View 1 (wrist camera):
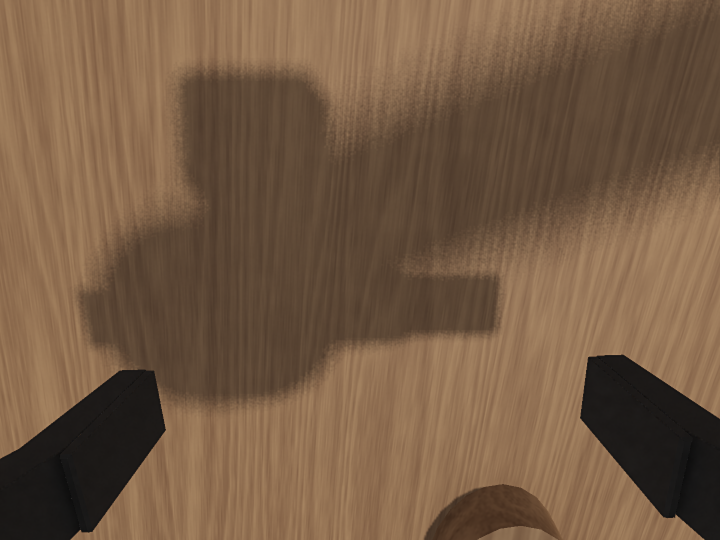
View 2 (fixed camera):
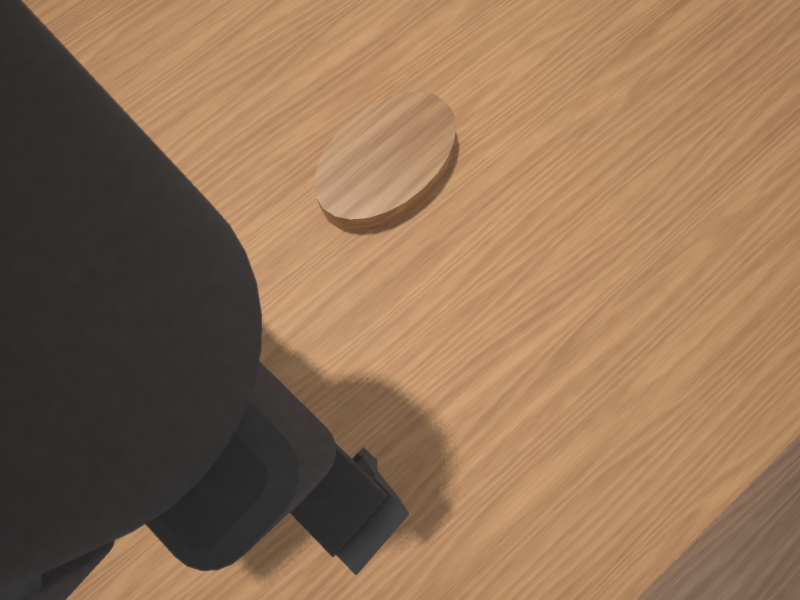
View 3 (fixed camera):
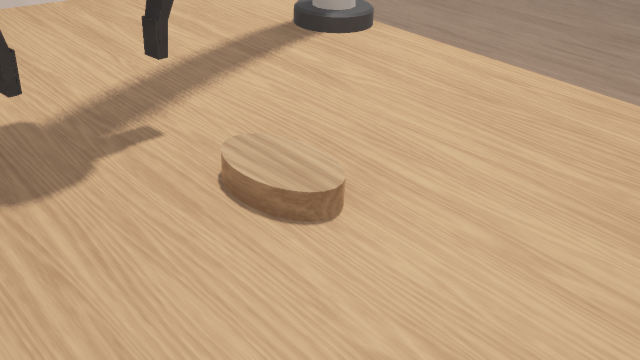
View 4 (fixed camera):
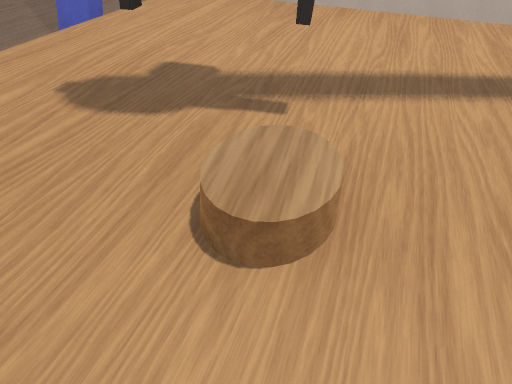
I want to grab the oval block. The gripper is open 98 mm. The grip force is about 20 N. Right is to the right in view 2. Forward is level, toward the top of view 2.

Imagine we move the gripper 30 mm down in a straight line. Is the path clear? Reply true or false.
true
